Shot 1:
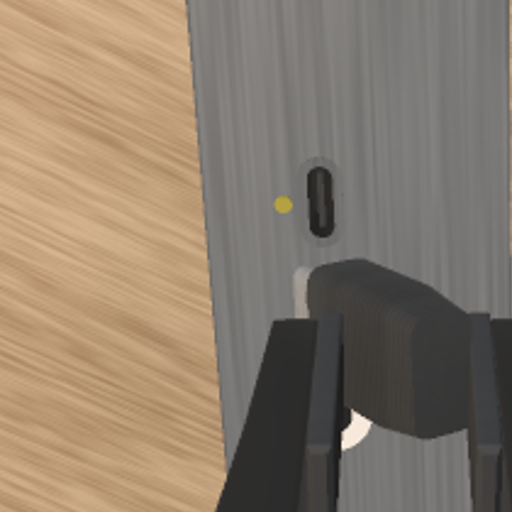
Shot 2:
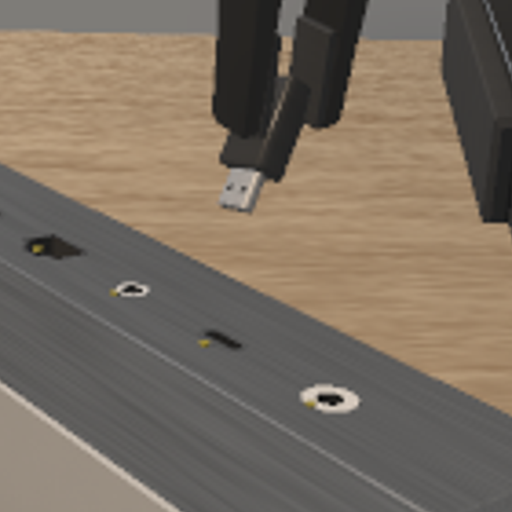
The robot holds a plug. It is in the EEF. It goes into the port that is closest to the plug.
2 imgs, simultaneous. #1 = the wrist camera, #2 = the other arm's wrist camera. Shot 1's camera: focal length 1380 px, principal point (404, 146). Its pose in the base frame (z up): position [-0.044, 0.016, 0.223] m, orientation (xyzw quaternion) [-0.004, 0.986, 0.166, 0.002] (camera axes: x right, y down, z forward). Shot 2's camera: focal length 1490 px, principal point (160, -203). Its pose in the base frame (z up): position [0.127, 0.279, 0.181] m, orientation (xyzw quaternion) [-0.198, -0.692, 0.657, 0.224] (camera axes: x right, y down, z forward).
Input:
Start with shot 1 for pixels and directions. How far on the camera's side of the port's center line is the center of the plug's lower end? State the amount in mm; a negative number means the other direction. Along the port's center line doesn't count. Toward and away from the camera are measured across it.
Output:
-1.4
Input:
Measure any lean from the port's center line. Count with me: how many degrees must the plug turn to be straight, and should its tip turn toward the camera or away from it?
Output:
16 degrees, toward the camera.
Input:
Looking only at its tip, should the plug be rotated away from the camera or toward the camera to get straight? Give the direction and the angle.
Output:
Toward the camera, 16°
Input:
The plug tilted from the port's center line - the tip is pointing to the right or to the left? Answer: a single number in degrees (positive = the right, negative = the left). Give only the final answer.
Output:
-30
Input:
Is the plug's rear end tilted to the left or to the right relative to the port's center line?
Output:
Right
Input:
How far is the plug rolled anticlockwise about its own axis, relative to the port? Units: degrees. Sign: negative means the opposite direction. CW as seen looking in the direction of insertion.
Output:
-2
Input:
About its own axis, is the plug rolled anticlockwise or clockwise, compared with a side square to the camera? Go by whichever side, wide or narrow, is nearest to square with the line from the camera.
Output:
Anticlockwise
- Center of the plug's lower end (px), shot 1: (305, 305)
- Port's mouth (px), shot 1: (320, 202)
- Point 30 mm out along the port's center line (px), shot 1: (301, 319)
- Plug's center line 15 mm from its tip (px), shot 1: (383, 345)
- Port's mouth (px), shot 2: (222, 339)
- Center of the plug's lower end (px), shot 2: (234, 208)
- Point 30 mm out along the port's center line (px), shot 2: (231, 172)
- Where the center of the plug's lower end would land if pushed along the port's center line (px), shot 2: (227, 342)
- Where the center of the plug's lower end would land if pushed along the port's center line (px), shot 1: (320, 214)
